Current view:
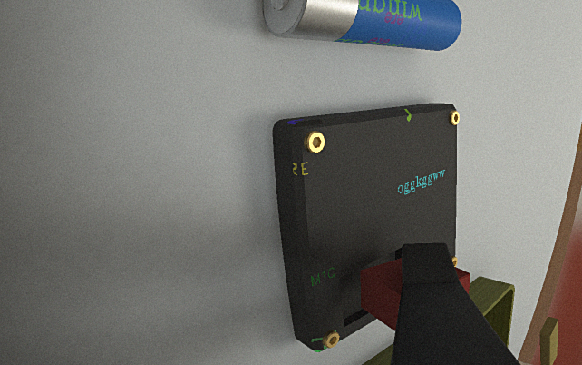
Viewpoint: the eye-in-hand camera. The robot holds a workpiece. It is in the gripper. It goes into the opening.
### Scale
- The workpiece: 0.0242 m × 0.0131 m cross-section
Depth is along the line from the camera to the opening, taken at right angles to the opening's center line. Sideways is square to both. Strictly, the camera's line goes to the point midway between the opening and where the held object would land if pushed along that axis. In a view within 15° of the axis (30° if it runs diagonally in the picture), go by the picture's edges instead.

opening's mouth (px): [374, 286]
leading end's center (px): [391, 278]
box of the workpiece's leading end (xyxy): [359, 251, 420, 306]
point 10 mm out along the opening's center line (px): [397, 295]
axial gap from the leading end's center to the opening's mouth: 7.1 mm
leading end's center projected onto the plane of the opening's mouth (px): [375, 271]
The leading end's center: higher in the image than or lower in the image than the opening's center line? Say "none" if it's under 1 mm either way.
higher
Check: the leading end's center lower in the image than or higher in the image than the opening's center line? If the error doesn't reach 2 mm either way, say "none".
higher
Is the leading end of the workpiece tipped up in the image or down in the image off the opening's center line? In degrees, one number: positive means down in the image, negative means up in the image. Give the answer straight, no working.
-7
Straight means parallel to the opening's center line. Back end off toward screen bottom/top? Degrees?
Toward screen bottom, 7°
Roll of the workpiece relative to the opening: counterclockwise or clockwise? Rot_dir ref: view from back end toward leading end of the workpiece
clockwise
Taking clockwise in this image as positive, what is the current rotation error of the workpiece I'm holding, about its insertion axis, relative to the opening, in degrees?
+3°
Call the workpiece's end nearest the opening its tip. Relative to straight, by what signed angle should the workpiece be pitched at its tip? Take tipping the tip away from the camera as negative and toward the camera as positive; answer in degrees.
+9°
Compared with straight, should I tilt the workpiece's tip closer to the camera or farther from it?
Closer to the camera.
